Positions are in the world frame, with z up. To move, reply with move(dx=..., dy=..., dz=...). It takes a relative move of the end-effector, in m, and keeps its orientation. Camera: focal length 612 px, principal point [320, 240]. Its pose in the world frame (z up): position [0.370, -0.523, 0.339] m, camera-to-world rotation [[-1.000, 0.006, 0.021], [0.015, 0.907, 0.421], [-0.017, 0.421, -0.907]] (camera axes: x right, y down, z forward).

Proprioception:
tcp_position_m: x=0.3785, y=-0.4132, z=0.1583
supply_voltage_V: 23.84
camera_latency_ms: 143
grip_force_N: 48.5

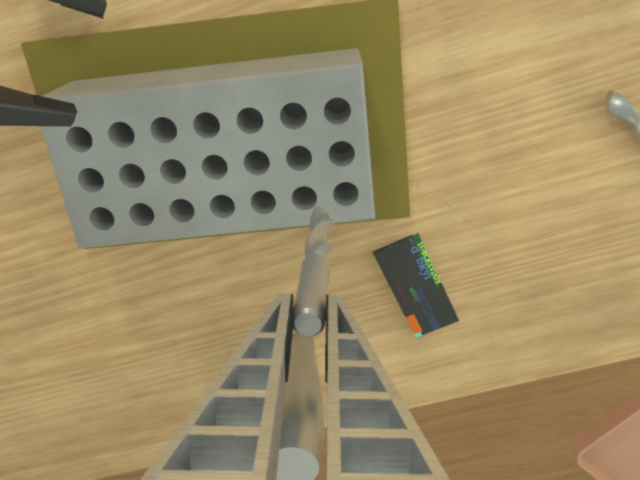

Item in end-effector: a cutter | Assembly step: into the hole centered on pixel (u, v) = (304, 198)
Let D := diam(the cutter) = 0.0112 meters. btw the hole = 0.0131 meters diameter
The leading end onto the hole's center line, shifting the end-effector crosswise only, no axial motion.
move(dx=0.0099, dy=0.0025, dz=0.0000)
